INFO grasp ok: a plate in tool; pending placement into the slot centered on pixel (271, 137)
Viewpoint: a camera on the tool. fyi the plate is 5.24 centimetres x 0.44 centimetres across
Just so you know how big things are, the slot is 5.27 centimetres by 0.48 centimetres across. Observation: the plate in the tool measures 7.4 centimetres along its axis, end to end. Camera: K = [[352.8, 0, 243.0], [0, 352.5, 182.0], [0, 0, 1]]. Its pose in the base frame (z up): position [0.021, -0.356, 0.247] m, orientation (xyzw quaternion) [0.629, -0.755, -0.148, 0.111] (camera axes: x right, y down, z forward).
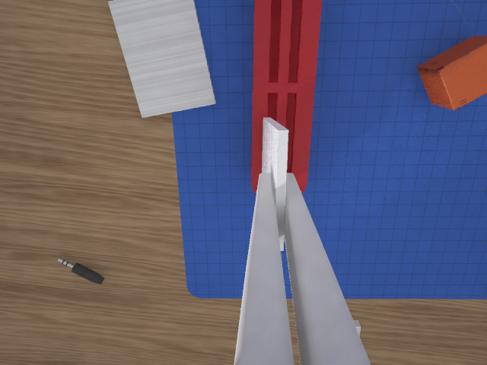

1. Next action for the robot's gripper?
Tilt the plate's rear end 4 degrees left and 6 degrees away from the camera, pivoting on its leading end. Shift the plate 5.7 mm right and 12.6 mm towards the camera. Then push it straight in.
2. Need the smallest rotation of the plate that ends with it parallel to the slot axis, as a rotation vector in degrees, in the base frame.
[-4, -6, 0]
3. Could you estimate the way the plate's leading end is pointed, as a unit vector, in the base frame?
[-0.11, 0.07, -0.99]
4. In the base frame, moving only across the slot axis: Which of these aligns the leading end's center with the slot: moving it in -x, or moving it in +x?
+x
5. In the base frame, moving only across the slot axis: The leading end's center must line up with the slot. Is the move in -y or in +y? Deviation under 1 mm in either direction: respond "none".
-y
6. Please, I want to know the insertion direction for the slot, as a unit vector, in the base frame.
[0.00, 0.00, -1.00]
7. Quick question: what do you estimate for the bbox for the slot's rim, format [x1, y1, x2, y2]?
[265, 93, 276, 177]
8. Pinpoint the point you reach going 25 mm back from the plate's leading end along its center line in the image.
[269, 168]
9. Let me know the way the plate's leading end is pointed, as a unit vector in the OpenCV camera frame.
[-0.02, -0.25, 0.97]
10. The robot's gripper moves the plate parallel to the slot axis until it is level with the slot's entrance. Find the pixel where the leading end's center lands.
[265, 158]
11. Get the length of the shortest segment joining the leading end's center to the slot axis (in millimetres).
13.8
